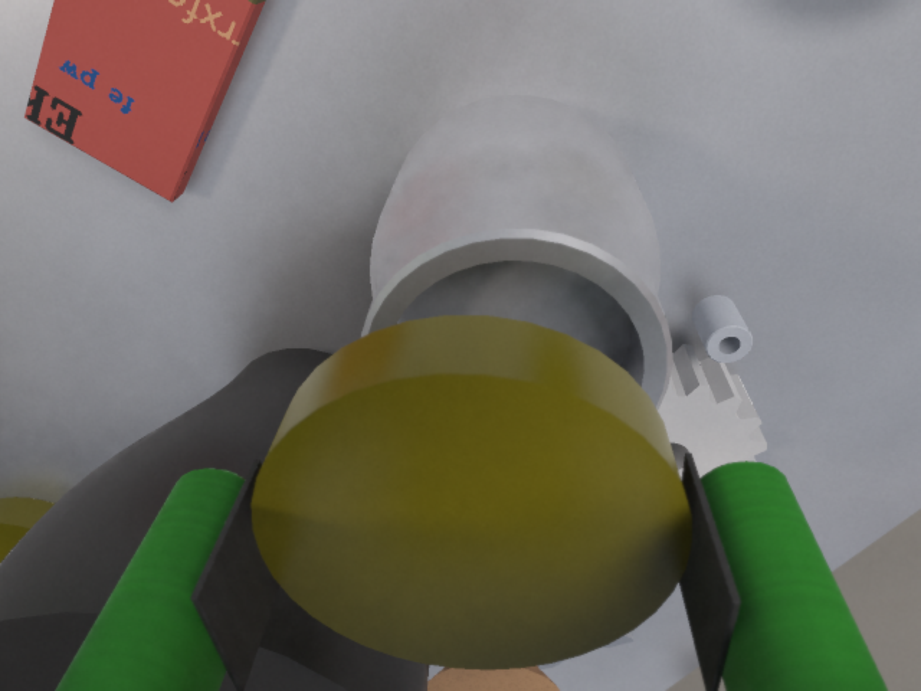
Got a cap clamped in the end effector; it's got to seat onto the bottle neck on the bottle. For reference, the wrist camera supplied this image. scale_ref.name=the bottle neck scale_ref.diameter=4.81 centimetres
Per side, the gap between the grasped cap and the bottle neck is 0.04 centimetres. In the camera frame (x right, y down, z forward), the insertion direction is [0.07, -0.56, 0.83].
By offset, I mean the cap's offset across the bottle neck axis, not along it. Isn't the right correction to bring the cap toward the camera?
Yes

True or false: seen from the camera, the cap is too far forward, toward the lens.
False

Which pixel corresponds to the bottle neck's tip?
(513, 376)

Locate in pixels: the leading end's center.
(472, 479)

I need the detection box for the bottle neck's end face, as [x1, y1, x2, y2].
[364, 239, 667, 482]

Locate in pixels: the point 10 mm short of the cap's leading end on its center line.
(468, 540)

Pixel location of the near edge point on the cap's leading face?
(474, 313)

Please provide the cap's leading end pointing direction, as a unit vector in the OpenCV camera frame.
[0.07, -0.56, 0.83]

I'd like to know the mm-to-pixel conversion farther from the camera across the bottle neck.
5.2

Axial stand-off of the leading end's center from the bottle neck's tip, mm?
19.0 mm

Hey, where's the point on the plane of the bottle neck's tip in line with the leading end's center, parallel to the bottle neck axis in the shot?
(478, 391)
